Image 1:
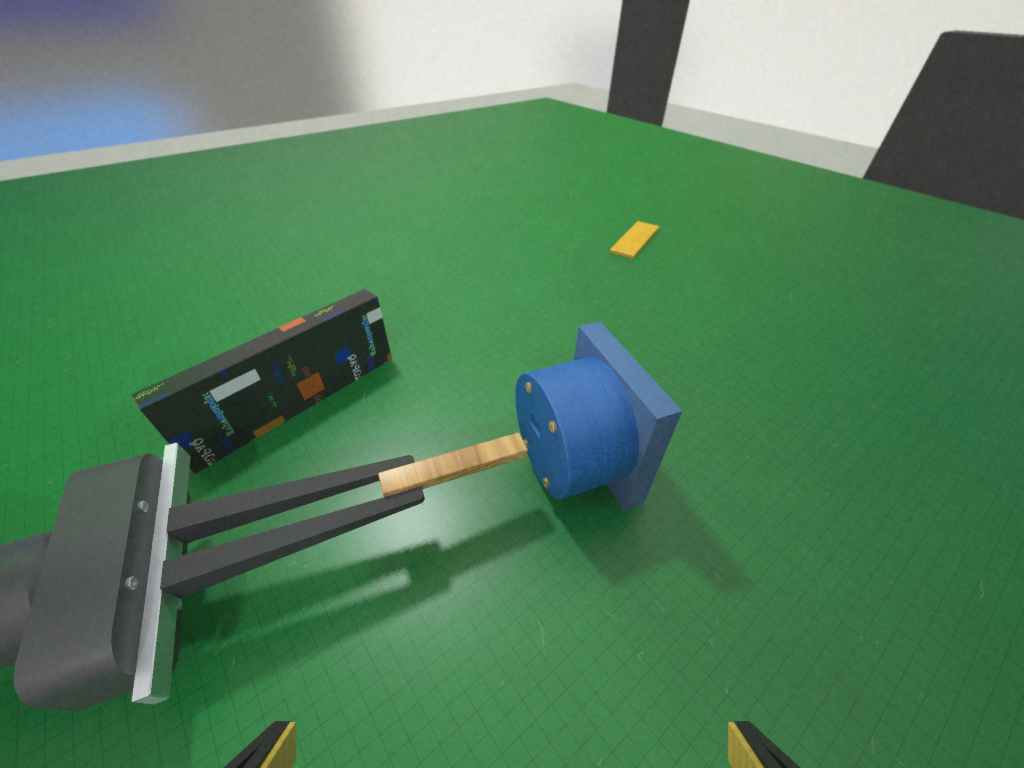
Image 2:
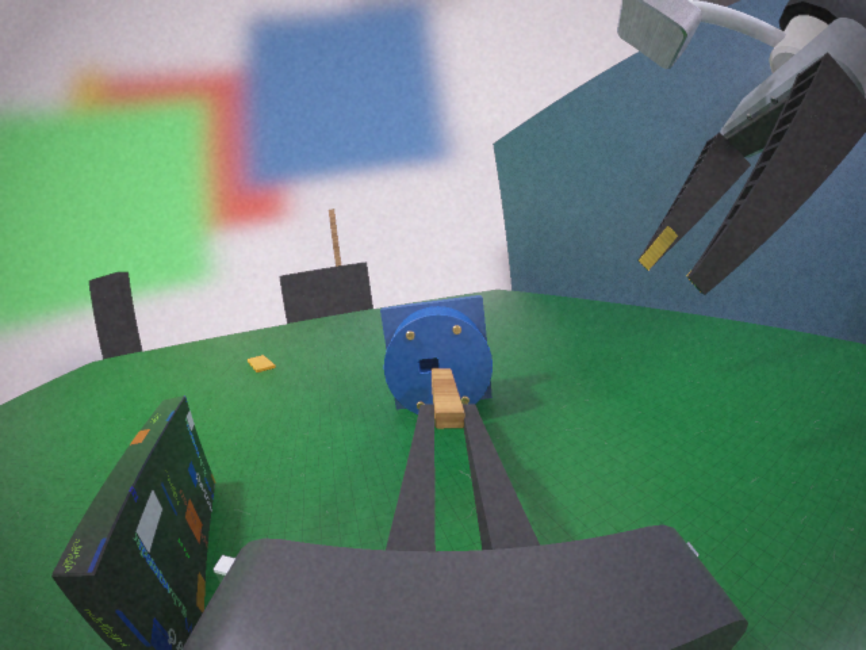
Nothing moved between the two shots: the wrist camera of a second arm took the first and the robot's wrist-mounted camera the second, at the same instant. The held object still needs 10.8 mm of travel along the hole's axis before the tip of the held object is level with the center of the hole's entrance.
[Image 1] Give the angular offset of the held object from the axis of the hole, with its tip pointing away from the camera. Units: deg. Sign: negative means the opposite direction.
4

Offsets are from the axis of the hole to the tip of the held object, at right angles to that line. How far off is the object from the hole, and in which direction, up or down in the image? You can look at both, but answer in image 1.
8.7 mm down

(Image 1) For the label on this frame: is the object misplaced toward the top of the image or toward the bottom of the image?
Bottom
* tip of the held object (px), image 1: (522,444)
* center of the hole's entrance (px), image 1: (535,425)
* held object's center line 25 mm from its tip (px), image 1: (481,457)
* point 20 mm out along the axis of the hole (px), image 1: (502,434)
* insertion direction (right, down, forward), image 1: [0.93, -0.24, 0.27]
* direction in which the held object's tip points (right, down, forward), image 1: [0.92, -0.22, 0.34]
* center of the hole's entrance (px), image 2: (428,365)
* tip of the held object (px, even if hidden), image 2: (441,375)
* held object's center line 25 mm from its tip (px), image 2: (443,386)
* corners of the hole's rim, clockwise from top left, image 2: (418,360), (438,357), (439,370), (419,373)
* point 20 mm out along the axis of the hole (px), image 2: (428,374)
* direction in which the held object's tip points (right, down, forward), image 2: [-0.03, -0.12, 0.99]
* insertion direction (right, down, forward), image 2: [0.00, -0.18, 0.98]
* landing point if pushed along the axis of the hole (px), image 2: (440,370)
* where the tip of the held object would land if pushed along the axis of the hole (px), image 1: (540,439)

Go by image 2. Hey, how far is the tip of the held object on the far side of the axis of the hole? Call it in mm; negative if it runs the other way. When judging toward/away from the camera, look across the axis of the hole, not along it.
3.4

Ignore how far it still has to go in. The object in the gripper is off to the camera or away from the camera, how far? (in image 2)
Away from the camera, 3.4 mm.
